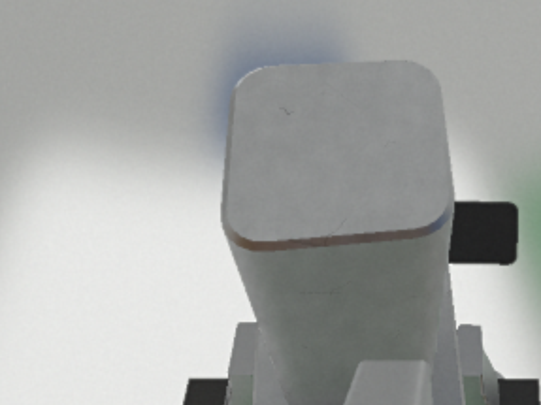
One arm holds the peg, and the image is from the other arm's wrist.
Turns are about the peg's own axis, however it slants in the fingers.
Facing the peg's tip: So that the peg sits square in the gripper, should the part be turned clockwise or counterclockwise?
clockwise
